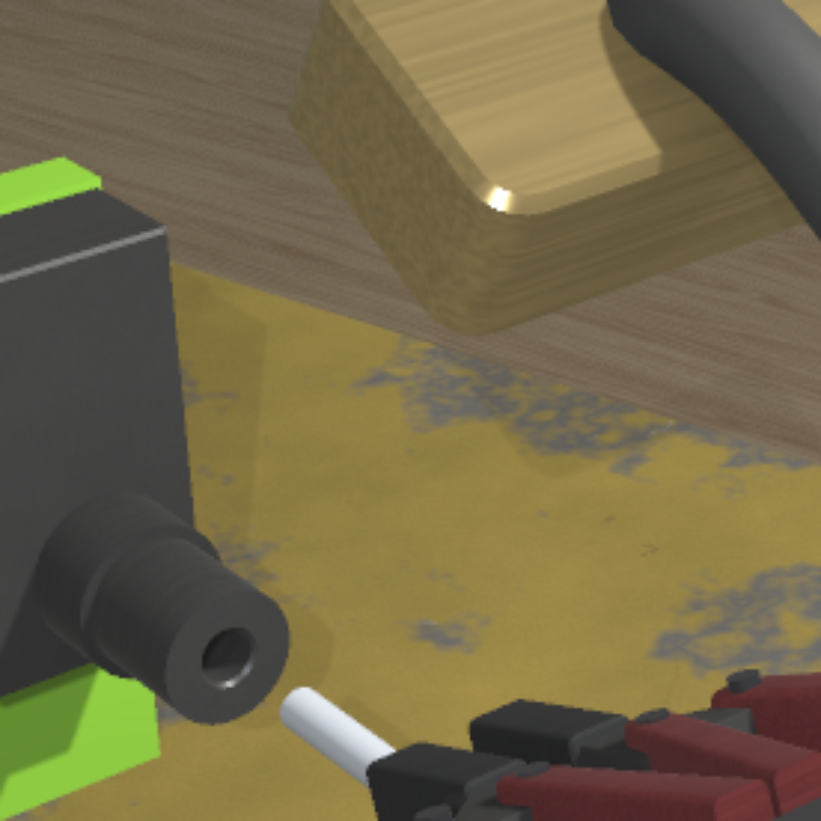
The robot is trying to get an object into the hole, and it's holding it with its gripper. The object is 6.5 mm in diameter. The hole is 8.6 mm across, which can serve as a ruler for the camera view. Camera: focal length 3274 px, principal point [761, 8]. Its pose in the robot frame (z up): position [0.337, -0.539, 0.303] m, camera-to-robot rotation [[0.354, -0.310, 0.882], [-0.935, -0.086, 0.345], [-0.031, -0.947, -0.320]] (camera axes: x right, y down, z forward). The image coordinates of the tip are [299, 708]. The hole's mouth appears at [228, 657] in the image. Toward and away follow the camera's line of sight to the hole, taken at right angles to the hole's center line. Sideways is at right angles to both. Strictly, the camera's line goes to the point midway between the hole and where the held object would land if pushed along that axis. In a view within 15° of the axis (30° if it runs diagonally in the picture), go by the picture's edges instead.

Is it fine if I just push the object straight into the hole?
Yes. It's lined up and straight, so guide it straight in.
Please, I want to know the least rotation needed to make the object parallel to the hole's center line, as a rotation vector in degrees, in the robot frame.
[0, 0, 0]
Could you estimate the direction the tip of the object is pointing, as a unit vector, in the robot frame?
[0.50, 0.86, 0.00]
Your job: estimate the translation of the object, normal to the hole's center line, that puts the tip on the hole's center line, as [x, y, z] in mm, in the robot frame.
[-0.3, 0.2, 0.0]
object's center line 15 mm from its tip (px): [354, 748]
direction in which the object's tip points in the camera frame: [-0.63, -0.23, 0.74]
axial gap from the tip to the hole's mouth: 19.9 mm
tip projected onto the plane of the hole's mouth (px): [230, 657]
